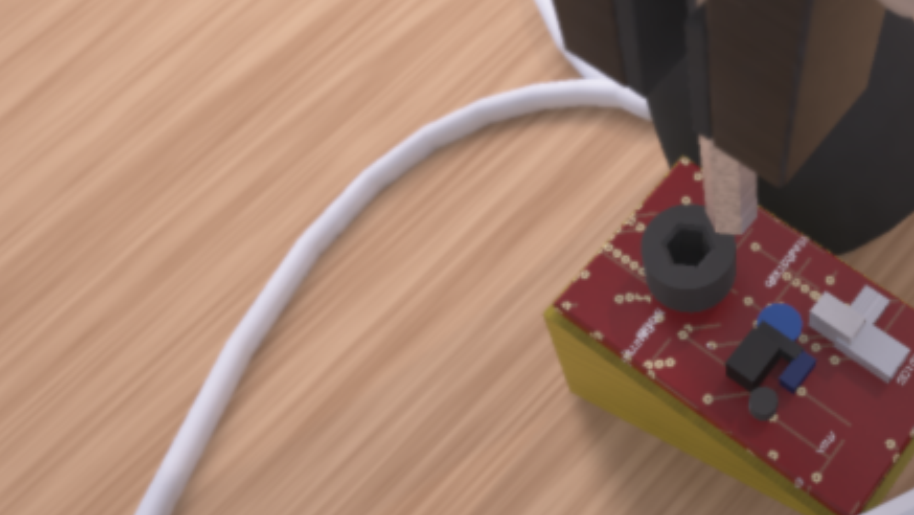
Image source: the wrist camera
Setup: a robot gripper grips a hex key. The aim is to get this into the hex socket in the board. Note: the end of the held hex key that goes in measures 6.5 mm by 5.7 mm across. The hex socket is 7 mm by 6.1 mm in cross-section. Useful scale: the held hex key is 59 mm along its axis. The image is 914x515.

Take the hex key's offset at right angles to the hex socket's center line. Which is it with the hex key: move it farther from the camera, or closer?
Move it farther from the camera, 11.6 mm.
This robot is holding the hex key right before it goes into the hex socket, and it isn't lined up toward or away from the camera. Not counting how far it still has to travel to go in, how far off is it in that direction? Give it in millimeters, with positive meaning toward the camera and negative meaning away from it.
+11.6 mm
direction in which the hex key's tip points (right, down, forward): [0.01, 0.53, 0.85]
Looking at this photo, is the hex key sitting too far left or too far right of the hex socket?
It's sitting too far right.
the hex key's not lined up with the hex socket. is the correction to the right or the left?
to the left
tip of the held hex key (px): (731, 216)
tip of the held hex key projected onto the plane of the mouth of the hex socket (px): (734, 312)
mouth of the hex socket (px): (688, 245)
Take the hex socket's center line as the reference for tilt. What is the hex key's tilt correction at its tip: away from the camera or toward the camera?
The tip needs 3° away from the camera.
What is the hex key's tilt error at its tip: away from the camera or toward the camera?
The tip is off by 3° toward the camera.
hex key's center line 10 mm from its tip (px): (729, 174)
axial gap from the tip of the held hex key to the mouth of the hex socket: 31.3 mm
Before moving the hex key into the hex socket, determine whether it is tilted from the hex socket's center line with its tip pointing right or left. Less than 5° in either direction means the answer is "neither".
neither
